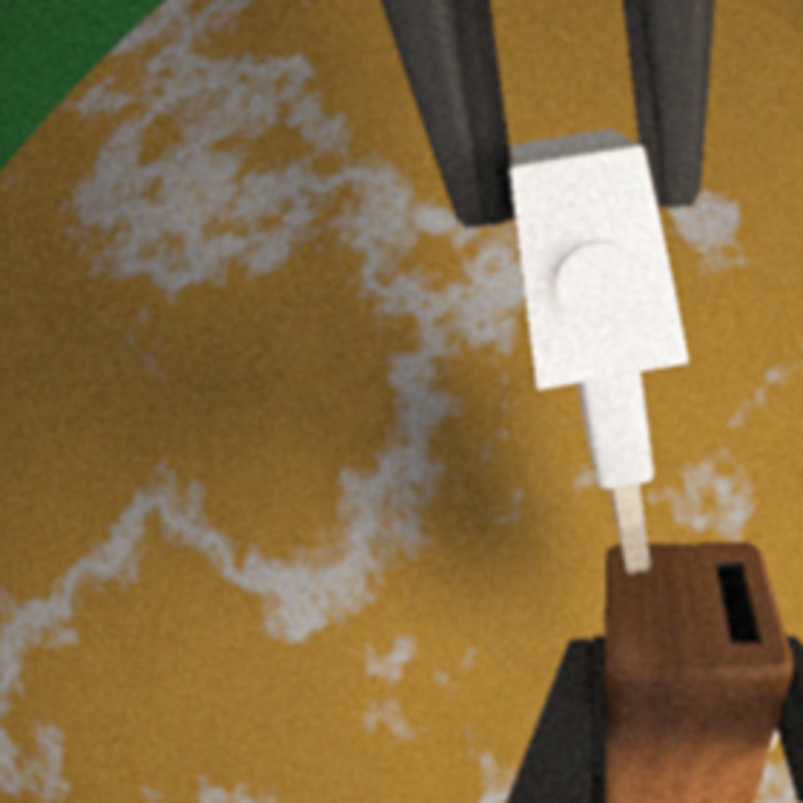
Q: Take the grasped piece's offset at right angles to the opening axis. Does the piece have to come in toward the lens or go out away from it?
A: in
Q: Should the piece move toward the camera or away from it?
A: toward
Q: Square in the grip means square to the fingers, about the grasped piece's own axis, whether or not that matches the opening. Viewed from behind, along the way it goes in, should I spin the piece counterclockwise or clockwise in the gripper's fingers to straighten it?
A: clockwise
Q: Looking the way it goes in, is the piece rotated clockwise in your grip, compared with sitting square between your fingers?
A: No
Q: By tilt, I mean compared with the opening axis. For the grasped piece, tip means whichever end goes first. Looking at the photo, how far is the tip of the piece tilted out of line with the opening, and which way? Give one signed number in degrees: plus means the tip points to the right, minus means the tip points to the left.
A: 8°
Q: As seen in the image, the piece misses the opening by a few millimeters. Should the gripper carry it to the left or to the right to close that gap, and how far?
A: To the right, 19 mm
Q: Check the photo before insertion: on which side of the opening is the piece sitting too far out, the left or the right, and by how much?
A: The left, 19 mm
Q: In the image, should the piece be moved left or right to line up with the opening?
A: Right
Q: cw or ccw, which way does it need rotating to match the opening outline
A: cw
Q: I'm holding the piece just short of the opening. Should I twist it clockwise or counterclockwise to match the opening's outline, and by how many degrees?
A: Clockwise, 6 degrees.
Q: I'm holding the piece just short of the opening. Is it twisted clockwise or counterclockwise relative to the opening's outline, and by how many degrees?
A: Counterclockwise, 6 degrees.
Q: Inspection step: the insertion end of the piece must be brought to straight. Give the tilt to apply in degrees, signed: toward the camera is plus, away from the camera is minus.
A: 2°
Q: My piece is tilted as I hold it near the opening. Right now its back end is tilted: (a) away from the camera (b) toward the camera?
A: b
